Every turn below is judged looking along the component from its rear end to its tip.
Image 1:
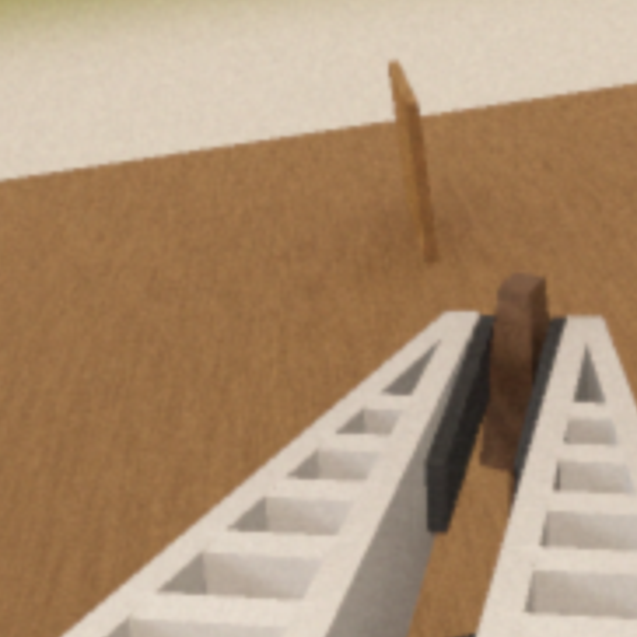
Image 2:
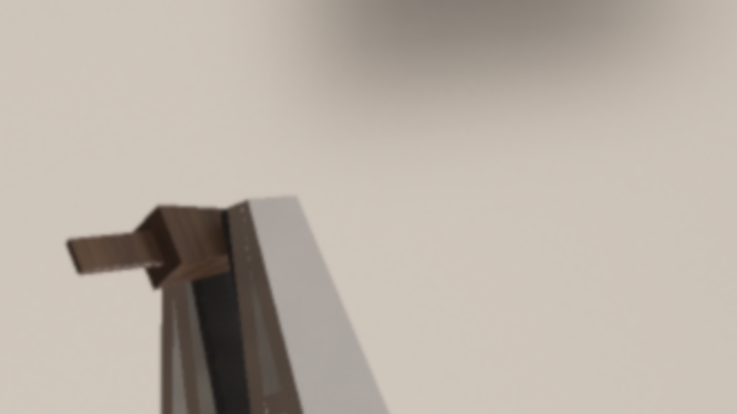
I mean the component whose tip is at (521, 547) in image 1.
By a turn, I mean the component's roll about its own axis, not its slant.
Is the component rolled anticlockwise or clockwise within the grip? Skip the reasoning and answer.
Clockwise
